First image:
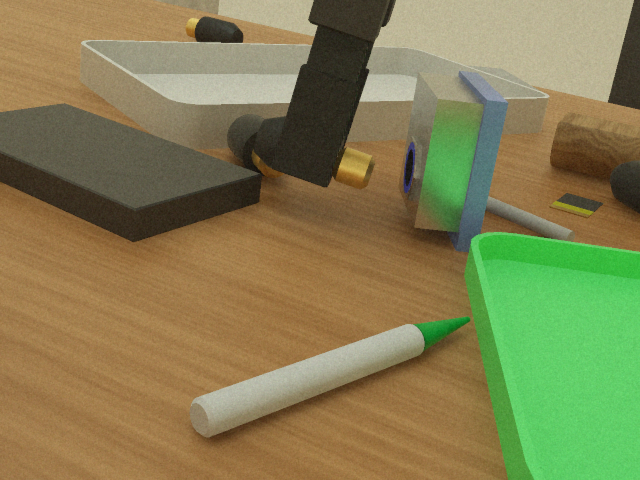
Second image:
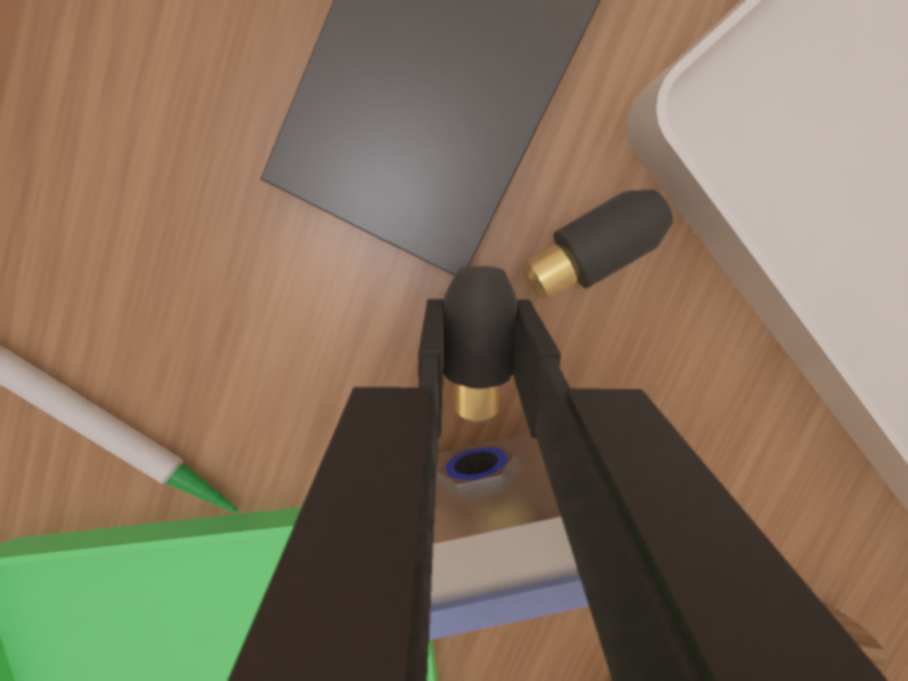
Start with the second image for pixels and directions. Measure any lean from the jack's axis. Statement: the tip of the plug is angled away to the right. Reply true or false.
false

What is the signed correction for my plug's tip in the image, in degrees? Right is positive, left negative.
12°

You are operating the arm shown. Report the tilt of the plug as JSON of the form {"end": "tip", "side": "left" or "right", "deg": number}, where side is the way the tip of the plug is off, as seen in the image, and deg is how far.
{"end": "tip", "side": "left", "deg": 12}

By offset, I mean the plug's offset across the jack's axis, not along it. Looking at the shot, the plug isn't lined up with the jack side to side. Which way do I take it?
Left

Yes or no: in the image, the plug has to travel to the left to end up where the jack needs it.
Yes

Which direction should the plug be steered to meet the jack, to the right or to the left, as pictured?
It should be steered to the left.

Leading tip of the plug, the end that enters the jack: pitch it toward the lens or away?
Toward the lens

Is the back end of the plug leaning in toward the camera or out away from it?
toward

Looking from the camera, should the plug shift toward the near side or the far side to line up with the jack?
Near side
